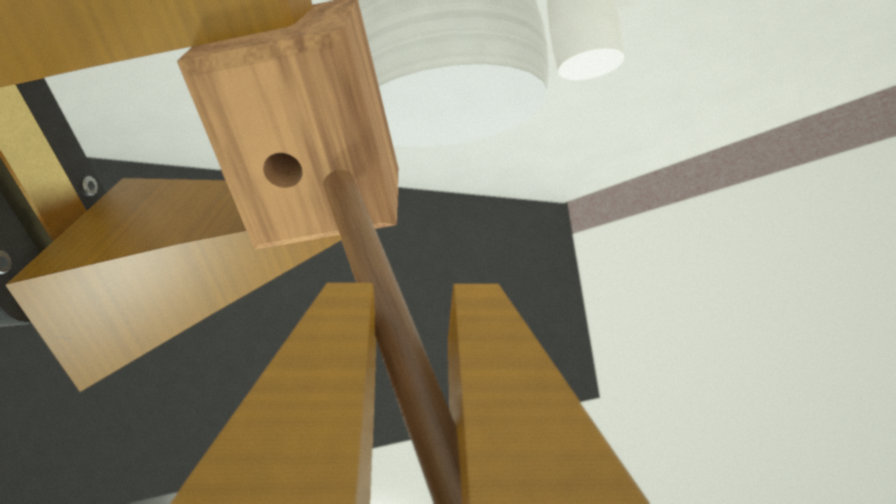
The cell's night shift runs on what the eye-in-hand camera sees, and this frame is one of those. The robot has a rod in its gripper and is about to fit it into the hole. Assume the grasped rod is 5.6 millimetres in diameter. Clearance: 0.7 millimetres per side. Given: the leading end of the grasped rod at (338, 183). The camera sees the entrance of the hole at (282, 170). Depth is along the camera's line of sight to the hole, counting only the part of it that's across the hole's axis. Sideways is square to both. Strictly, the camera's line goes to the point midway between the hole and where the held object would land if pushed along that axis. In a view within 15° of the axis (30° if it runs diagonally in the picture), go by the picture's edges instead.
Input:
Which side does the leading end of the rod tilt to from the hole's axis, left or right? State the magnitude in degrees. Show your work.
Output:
Leading end at (338, 183)
50 mm back along its center line: (427, 417)
If it were straight, that would be at (294, 390)
The difference has a component of 140.2 px right
At about 8.54 px/mm, that's 140.2 / 8.54 = 16.4 mm
Its tail end leans asin(16.4 / 50) = 19° that way, so its leading end points left
Answer: 19 degrees left

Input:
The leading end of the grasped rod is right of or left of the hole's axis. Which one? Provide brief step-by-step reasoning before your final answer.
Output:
Leading end at (338, 183), hole at (282, 170)
Gap along the axis ≈ 3.0 mm
Pushed straight in, it lands at (340, 175)
Its miss has a component of 56.6 px right
Scale that way ≈ 5.76 px/mm
Offset = 56.6 / 5.76 = 9.8 mm
Answer: Right

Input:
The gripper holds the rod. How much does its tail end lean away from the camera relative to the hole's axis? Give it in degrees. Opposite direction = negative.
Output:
3
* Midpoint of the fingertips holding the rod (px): (412, 310)
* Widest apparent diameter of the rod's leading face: 32 px
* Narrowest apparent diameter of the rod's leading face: 25 px
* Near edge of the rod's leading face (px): (343, 170)
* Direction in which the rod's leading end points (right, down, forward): [-0.33, -0.64, 0.69]
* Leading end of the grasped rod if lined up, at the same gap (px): (280, 178)
